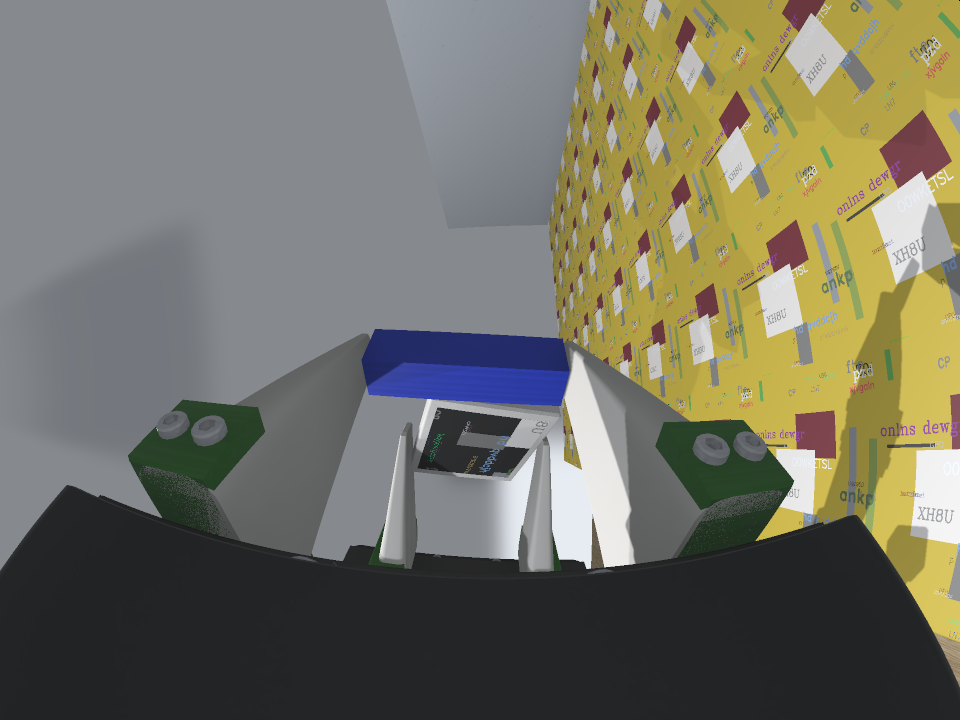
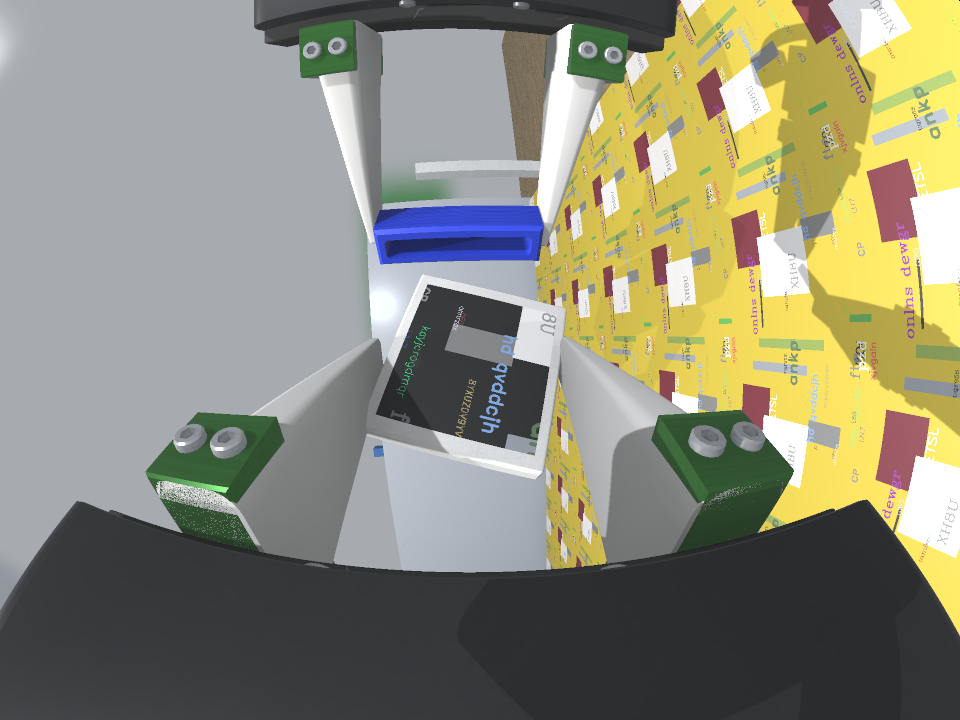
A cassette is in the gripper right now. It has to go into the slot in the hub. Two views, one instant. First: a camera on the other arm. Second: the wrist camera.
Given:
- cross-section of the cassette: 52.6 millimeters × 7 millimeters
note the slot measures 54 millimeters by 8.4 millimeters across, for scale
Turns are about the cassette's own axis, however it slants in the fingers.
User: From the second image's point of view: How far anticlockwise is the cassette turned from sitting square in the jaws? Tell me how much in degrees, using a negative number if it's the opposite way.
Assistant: -5.4
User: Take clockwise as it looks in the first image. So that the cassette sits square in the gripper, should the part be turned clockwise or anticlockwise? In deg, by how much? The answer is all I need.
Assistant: clockwise, 5.4°
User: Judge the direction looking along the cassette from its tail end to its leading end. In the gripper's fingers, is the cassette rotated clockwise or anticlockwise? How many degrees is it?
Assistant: clockwise, 5.4°
